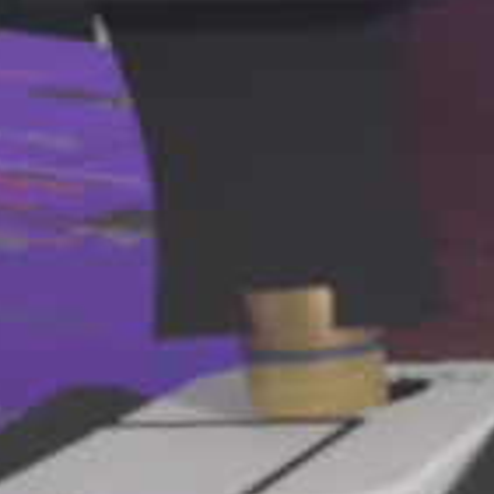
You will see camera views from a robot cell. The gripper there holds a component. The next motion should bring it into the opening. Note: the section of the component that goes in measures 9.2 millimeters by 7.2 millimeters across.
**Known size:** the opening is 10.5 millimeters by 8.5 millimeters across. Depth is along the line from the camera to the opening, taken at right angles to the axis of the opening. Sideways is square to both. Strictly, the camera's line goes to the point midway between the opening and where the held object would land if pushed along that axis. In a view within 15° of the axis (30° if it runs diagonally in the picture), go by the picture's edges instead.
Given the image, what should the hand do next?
Swing the component's back end 2 deg to the left and 6 deg nearer to the camera, pivoting on its tip. Twist it 11 deg clockwise, as seen from its back end. Shift the component 3 mm to the right and 4 mm further from the camera. Then guide it straight in.
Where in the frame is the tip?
(321, 406)
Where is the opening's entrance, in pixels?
(358, 391)
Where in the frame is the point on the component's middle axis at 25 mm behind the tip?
(269, 66)
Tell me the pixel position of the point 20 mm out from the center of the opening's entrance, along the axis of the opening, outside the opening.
(307, 135)
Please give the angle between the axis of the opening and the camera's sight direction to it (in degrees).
75 deg
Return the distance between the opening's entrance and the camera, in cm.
15.5 cm
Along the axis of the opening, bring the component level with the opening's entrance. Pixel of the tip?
(323, 412)
